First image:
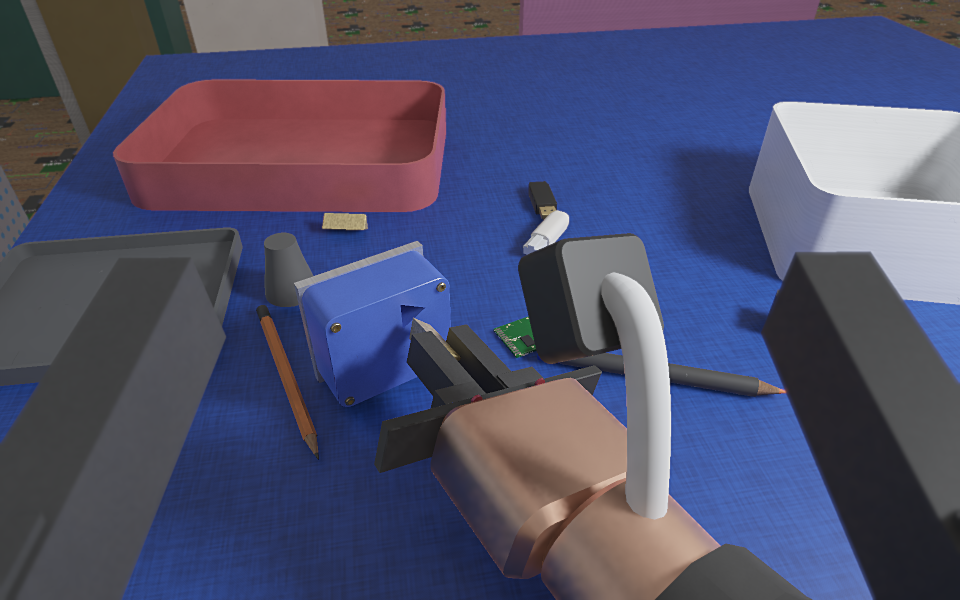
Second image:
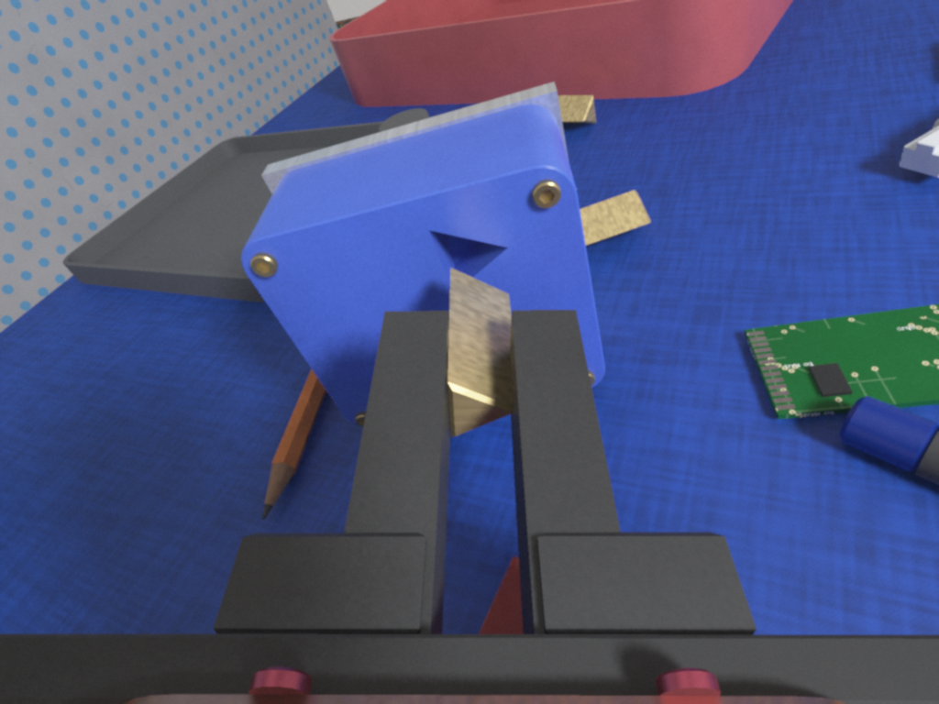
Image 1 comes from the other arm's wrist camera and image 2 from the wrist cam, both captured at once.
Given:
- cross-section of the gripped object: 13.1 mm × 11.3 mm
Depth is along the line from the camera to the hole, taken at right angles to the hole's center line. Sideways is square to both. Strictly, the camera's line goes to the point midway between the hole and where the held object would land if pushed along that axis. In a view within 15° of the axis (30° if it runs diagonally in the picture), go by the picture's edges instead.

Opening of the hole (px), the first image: (409,313)
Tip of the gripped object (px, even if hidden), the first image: (416,326)
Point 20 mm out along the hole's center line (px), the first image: (428,335)
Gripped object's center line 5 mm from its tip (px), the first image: (421,331)
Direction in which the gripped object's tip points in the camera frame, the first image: [-0.57, -0.50, 0.66]
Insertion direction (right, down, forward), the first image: [-0.55, -0.53, 0.65]
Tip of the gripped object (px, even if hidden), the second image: (470,292)
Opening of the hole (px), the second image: (463,258)
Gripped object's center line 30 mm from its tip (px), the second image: (473,403)
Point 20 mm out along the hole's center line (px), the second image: (462,322)
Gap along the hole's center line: 6.2 mm
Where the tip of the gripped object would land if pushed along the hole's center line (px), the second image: (470,274)
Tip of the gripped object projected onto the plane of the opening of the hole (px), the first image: (410,319)
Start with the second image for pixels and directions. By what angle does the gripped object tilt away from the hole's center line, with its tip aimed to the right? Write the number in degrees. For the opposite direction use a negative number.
-1
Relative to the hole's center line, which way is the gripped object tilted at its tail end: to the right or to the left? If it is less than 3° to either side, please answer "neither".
neither
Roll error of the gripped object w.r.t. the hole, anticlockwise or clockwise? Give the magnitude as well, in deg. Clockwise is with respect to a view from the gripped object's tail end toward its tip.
Clockwise, 15°
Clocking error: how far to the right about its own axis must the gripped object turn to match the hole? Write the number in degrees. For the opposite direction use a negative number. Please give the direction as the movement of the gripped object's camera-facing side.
-15
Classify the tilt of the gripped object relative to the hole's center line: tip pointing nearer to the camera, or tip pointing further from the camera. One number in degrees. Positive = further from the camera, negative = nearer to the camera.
2
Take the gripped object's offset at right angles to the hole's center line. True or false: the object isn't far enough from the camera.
False
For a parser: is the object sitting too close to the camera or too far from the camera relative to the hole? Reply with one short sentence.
It is too far from the camera.
